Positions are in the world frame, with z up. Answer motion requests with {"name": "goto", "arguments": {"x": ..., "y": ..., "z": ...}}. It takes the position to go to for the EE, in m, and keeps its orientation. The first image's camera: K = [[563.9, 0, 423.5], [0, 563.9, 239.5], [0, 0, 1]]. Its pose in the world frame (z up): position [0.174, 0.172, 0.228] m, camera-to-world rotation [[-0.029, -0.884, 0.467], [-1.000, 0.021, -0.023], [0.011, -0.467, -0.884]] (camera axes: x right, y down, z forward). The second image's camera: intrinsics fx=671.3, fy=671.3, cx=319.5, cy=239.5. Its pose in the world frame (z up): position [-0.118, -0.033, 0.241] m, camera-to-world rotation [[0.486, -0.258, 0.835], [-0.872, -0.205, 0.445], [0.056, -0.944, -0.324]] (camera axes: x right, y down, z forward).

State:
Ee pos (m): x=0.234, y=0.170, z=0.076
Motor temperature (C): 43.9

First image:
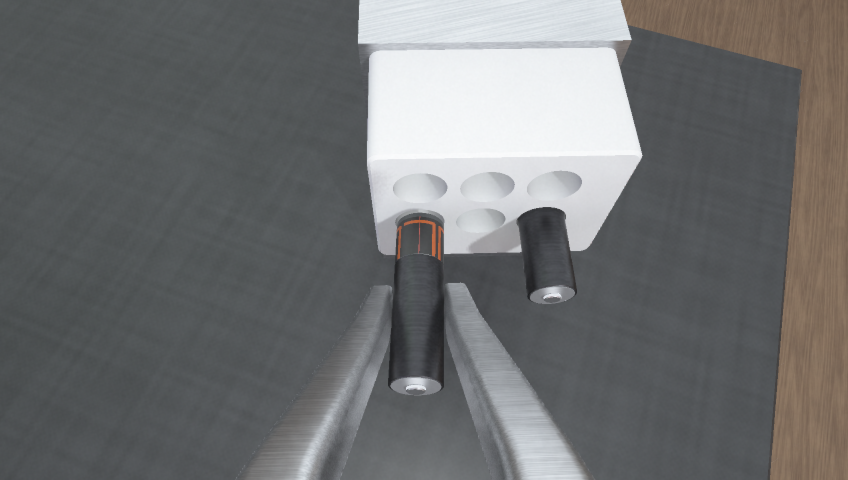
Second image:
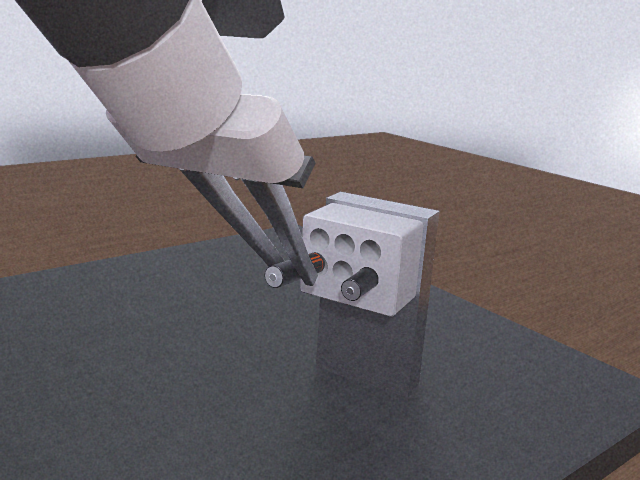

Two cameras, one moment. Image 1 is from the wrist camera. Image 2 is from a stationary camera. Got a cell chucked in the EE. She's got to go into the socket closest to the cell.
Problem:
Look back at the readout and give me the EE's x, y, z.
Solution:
x=0.234, y=0.170, z=0.076

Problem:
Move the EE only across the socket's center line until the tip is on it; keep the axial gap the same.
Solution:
{"name": "goto", "arguments": {"x": 0.234, "y": 0.170, "z": 0.073}}

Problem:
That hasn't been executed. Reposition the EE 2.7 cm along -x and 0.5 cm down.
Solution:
{"name": "goto", "arguments": {"x": 0.207, "y": 0.170, "z": 0.071}}
